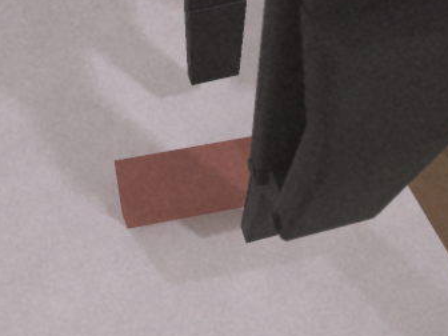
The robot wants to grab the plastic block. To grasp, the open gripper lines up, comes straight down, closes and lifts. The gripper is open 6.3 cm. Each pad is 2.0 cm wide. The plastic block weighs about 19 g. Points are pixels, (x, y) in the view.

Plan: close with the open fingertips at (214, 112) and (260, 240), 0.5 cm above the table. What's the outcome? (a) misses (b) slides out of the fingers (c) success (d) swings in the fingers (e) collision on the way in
c
